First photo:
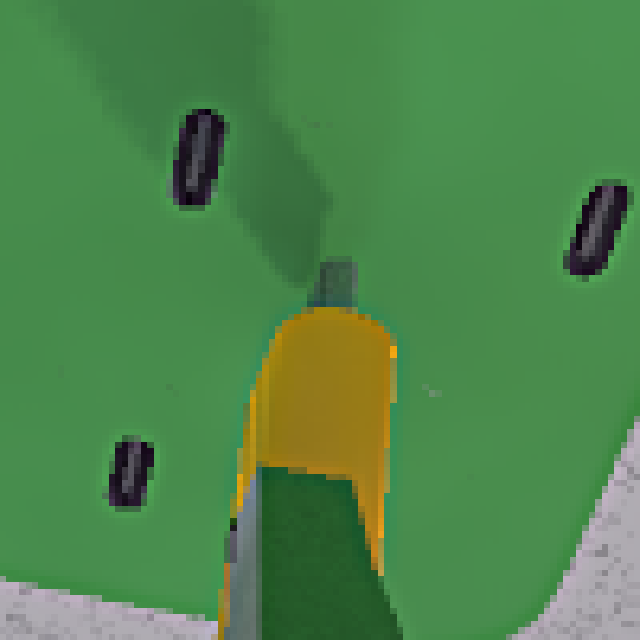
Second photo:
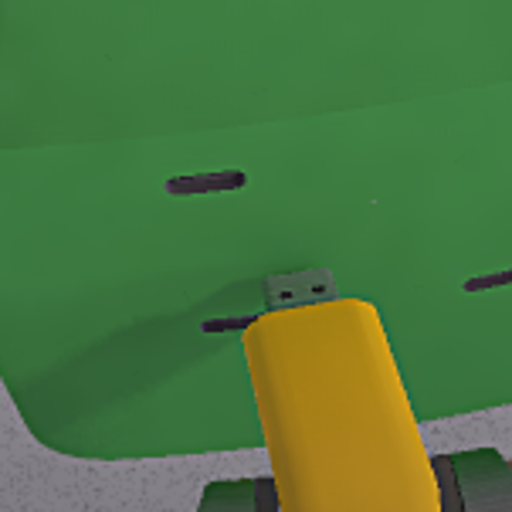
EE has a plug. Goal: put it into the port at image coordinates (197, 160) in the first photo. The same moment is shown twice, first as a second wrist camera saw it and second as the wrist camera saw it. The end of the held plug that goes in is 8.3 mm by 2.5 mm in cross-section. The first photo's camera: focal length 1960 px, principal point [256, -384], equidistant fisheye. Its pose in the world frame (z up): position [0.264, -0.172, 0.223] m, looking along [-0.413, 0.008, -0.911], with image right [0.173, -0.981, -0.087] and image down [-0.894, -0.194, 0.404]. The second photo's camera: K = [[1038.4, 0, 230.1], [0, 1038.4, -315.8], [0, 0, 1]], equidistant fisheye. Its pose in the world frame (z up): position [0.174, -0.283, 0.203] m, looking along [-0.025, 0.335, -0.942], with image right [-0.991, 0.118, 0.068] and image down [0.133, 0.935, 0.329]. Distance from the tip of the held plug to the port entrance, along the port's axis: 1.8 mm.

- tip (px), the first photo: [328, 294]
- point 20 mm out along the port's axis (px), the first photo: [158, 379]
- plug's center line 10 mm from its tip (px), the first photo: [316, 410]
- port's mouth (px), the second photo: [234, 323]
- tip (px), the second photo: [296, 277]
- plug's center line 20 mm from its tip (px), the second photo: [336, 417]
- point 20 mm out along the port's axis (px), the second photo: [247, 460]
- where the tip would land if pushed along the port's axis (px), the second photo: [294, 265]
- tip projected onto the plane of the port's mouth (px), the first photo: [330, 276]
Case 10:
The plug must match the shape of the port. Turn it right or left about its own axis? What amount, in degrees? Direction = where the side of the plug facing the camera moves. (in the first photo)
4° left
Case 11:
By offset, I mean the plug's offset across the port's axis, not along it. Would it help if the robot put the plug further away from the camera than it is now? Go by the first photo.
No
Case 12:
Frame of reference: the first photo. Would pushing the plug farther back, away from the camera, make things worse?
Yes
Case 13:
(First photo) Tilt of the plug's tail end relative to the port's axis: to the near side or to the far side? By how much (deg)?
5° to the far side
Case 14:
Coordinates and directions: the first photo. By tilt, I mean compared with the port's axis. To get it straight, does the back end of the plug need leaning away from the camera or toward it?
Toward the camera
